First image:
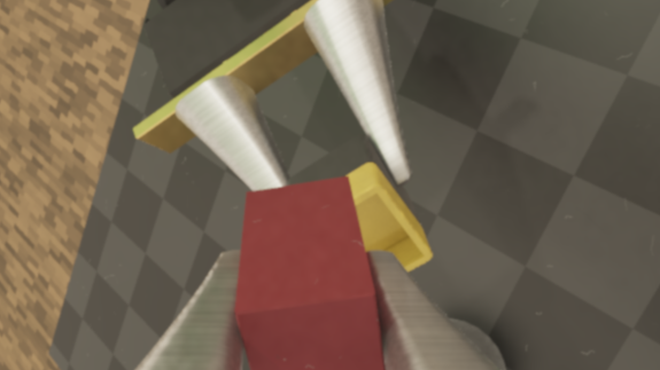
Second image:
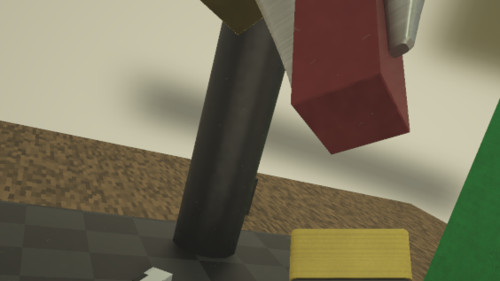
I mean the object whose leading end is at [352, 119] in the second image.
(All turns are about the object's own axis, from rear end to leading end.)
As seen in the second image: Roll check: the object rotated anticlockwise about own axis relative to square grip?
No
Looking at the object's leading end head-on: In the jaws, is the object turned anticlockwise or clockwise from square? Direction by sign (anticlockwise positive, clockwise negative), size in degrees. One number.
-10
